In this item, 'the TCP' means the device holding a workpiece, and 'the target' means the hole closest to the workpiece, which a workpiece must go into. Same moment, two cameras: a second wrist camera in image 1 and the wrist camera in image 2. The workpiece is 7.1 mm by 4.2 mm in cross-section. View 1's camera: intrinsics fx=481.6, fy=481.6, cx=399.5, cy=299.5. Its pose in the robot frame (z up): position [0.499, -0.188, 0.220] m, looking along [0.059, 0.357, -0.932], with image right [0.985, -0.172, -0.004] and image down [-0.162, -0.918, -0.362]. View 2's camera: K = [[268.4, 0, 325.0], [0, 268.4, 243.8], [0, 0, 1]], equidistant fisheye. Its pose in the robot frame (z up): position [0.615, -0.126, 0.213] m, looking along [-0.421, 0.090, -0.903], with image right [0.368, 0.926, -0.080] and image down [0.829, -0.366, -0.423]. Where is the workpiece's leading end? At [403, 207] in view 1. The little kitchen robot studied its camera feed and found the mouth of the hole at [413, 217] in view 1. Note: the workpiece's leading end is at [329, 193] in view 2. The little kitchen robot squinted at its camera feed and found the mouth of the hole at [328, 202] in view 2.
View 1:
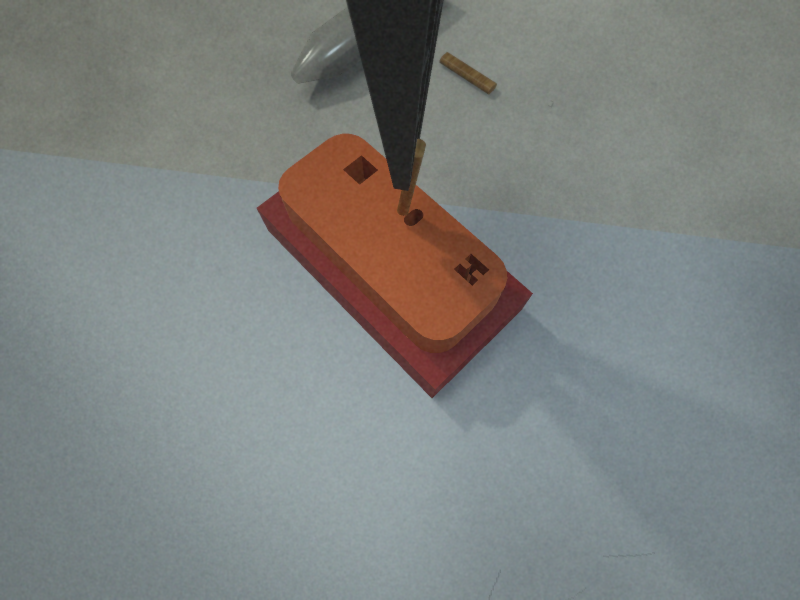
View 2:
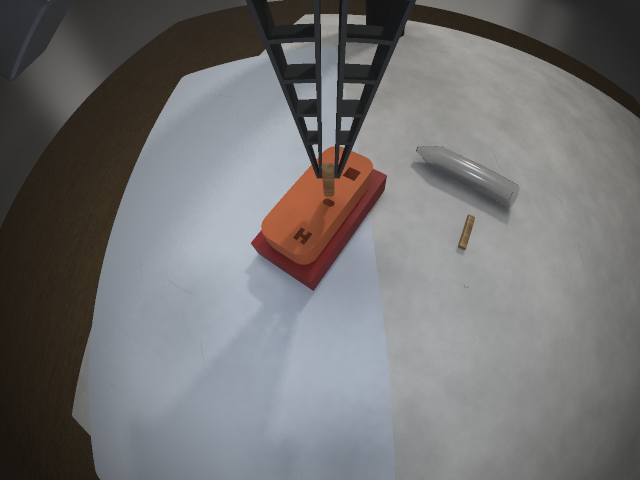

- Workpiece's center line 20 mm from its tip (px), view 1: [412, 172]
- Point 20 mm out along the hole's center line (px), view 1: [415, 185]
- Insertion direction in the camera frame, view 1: [0.00, 0.36, 0.93]
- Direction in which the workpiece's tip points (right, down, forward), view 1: [-0.13, 0.38, 0.92]
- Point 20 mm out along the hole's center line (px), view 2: [326, 183]
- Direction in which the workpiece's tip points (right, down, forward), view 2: [0.03, 0.31, 0.95]
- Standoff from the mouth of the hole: 4.8 mm
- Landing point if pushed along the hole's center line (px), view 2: [329, 197]
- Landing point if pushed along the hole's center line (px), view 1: [403, 214]

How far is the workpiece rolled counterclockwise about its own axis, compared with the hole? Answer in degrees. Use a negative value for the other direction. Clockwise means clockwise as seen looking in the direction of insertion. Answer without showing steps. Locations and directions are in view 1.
35

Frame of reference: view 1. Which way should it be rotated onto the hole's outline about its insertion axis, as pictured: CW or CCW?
CW

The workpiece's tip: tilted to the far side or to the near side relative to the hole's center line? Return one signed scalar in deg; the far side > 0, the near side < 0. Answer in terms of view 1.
-1

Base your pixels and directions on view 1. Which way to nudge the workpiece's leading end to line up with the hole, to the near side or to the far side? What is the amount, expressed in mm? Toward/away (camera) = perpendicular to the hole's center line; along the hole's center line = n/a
1.2 mm to the near side

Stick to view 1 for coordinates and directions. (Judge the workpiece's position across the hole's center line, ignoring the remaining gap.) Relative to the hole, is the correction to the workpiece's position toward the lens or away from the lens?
Toward the lens

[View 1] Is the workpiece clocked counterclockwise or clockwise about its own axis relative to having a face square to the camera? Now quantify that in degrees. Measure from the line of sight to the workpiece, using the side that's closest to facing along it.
0 degrees

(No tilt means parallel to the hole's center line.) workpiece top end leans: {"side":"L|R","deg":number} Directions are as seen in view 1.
{"side":"R","deg":8}

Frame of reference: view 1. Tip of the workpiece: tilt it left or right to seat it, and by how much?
Right by 8°
